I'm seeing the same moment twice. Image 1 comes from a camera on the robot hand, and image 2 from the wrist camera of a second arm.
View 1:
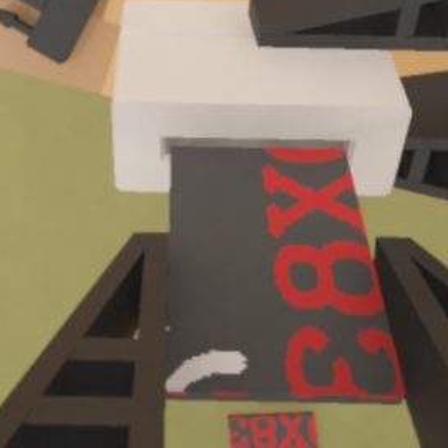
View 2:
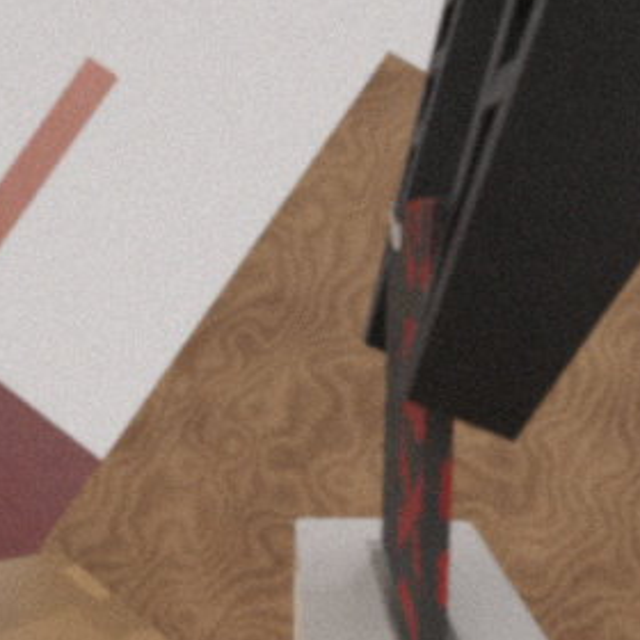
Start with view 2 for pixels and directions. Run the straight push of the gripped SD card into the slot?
Yes. It's lined up and straight, so slide it straight in.
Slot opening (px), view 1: [257, 150]
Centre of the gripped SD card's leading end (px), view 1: [257, 151]
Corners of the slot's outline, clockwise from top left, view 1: [165, 140], [351, 143], [347, 161], [165, 158]
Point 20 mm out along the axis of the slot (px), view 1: [272, 285]
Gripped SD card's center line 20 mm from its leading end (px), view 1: [272, 287]
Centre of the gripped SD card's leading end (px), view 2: [408, 589]
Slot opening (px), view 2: [408, 591]
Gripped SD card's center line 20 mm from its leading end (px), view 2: [416, 351]
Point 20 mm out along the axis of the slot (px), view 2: [416, 352]
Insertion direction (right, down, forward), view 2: [-0.01, 0.99, 0.10]
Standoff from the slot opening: 0.1 mm
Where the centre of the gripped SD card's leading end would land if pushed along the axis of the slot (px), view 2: [408, 591]
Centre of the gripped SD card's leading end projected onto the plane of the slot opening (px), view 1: [257, 150]
